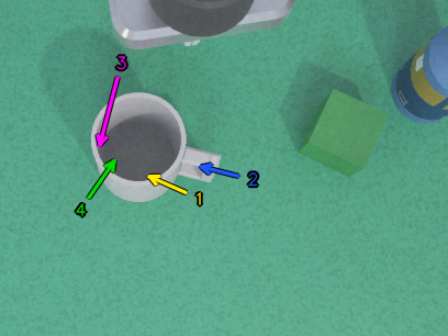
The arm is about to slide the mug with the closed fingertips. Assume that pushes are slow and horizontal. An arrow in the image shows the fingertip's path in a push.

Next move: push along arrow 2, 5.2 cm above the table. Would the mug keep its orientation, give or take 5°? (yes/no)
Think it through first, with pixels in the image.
The push goes from (237, 175) to (201, 166).
In the image, it goes mostly left.
The center of mass is at (146, 154).
The push's line passes through the center of mass.
Pushing left, through the center of mass, slides it with almost no turn.
Answer: yes
